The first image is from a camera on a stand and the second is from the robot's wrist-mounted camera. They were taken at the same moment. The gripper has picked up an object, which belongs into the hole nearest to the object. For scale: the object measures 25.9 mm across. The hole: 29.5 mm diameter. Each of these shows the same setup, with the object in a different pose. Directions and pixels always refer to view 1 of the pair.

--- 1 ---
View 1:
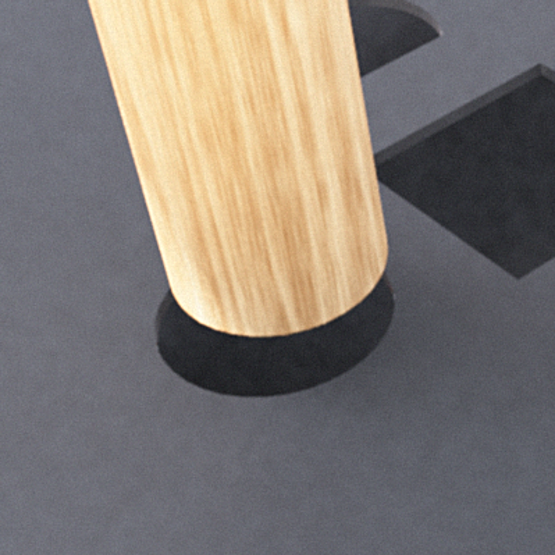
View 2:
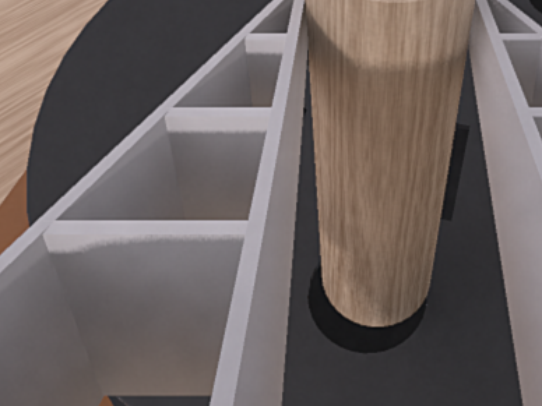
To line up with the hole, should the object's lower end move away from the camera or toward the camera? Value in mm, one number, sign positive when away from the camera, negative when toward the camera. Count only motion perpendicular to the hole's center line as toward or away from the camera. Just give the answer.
1.1

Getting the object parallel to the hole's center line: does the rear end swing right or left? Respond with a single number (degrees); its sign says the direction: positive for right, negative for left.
1

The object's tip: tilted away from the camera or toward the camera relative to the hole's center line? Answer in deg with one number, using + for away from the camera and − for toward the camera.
1

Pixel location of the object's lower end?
(282, 272)

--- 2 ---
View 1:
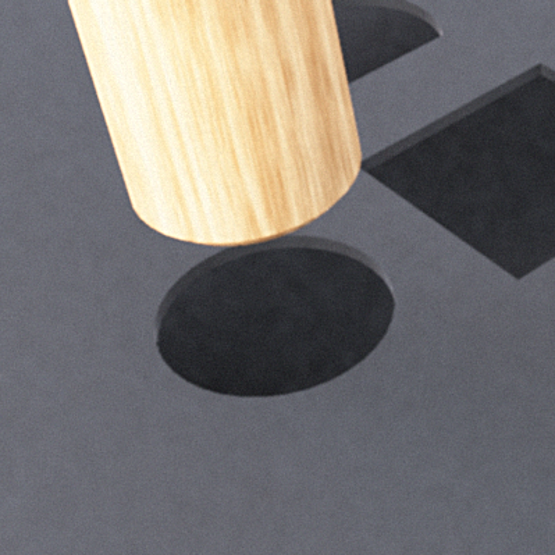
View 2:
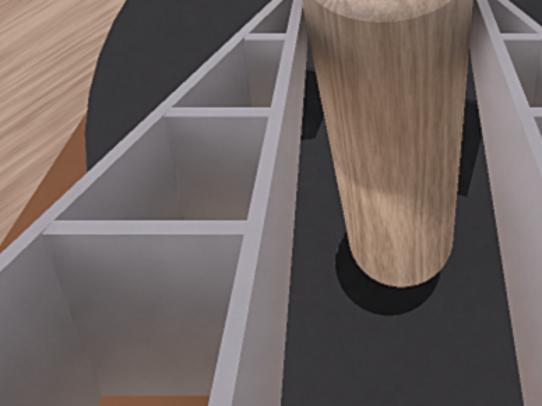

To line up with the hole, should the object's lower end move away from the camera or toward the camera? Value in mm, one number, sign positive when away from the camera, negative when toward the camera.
3.9

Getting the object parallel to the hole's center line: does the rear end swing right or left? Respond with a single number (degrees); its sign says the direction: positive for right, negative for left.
2

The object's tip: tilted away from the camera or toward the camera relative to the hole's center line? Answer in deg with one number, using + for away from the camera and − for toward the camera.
-2

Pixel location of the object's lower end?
(249, 184)

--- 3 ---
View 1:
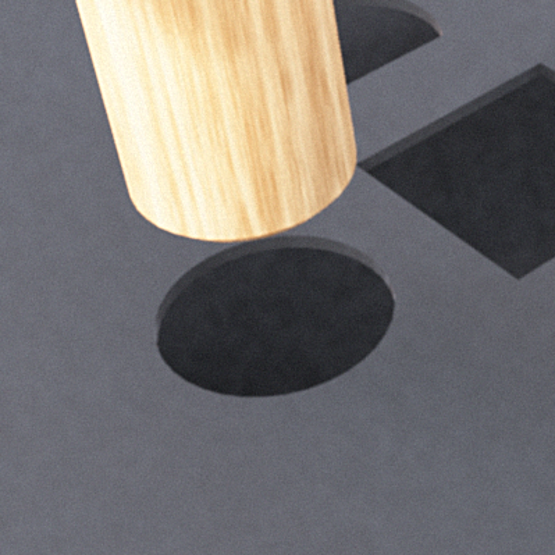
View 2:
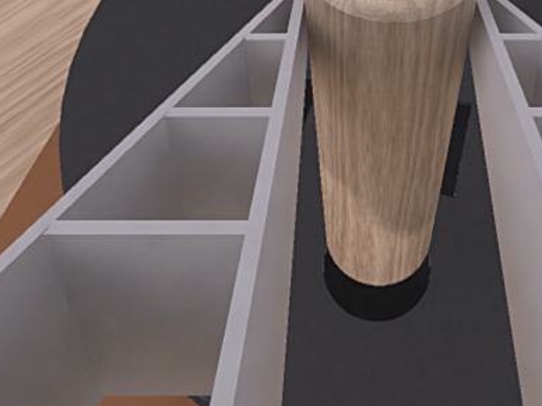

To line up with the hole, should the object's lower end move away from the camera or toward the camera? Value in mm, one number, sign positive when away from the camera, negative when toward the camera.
0.0

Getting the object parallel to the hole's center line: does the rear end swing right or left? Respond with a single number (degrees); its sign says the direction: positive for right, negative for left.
0

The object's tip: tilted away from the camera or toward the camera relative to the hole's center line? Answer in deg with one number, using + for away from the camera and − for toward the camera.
0

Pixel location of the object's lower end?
(246, 180)

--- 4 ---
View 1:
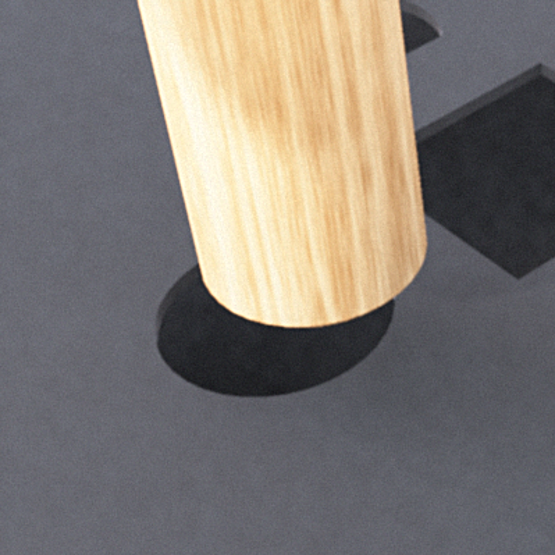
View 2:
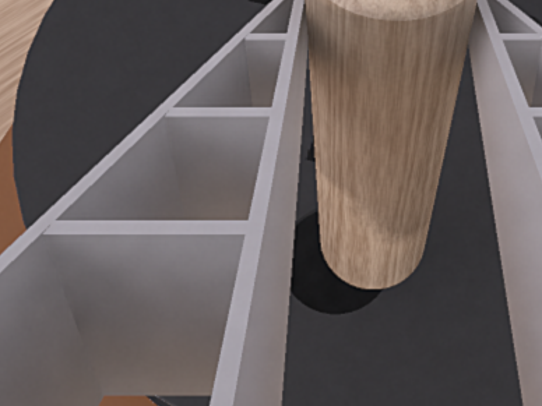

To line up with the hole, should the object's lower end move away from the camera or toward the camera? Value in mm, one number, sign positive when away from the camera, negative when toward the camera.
7.0

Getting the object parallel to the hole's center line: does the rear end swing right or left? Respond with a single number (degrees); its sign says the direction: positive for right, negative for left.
-1

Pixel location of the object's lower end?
(316, 263)

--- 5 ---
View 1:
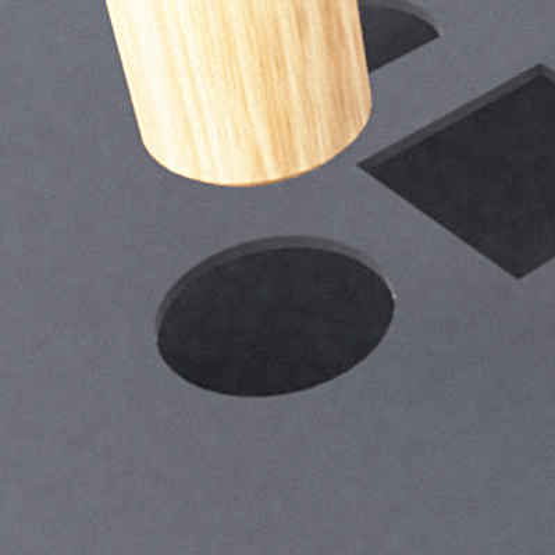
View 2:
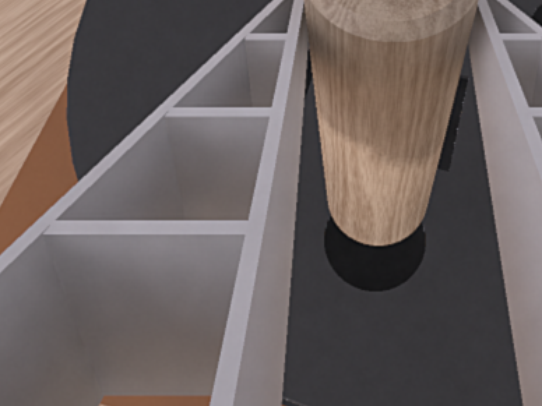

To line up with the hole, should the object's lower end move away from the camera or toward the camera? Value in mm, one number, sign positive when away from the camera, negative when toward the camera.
-2.1

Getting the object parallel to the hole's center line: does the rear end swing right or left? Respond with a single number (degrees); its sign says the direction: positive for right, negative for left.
0

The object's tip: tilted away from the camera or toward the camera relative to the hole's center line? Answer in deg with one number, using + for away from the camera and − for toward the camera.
0

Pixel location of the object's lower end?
(259, 126)

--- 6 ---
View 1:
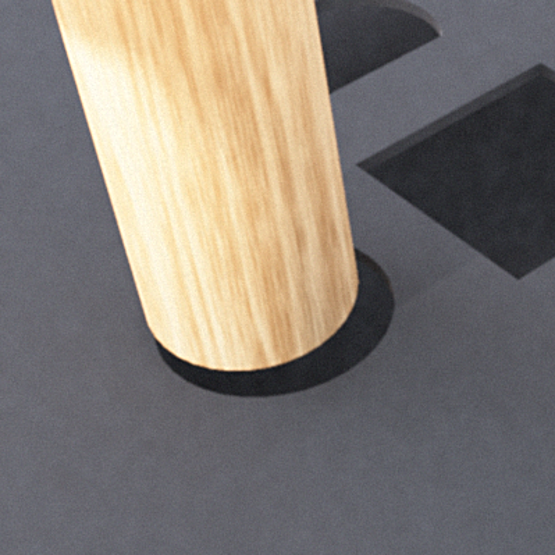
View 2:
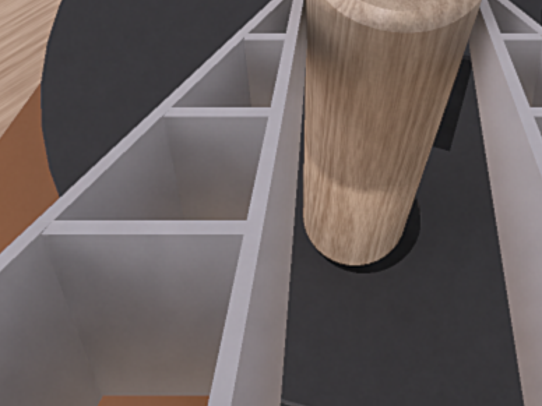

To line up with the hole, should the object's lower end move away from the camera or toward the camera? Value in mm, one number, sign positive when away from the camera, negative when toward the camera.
-1.5

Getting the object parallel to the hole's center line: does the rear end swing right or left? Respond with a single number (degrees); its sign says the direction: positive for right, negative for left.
0

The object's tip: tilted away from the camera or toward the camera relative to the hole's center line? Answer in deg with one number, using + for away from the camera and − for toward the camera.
6

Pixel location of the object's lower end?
(254, 300)
